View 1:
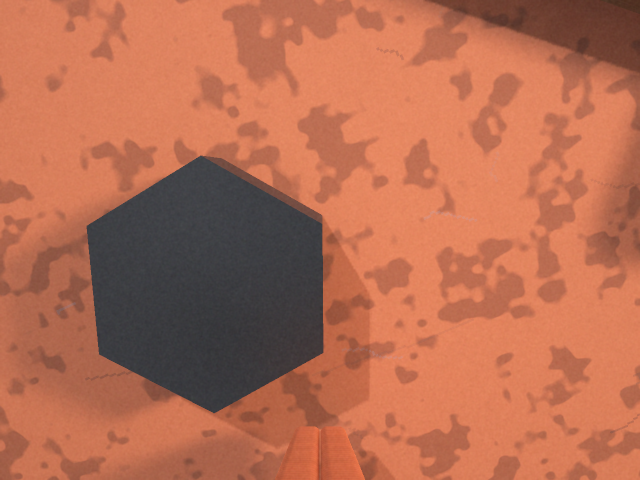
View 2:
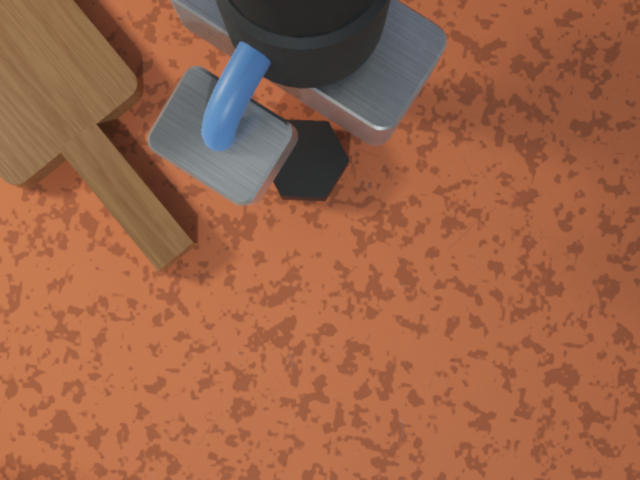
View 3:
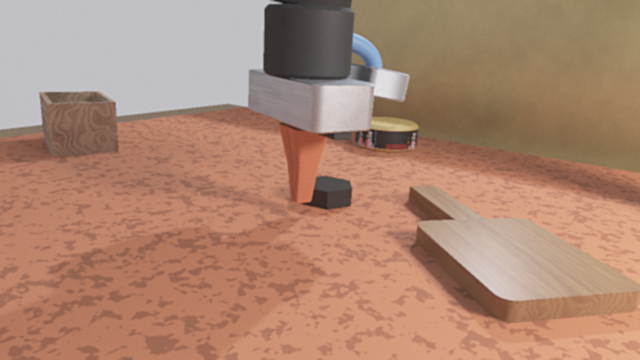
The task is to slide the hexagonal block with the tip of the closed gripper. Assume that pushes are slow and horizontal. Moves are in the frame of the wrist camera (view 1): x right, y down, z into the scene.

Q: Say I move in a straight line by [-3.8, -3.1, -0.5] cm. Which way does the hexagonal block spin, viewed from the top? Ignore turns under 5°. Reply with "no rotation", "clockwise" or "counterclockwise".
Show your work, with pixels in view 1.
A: The push goes from [320, 453] to [140, 318].
In view 1, it goes mostly left.
The center of mass is at [218, 280]. Projected to the push's height, it's at [214, 283].
The push's line passes below the center of mass.
Pushing left, below the center of mass, turns it clockwise.
Answer: clockwise
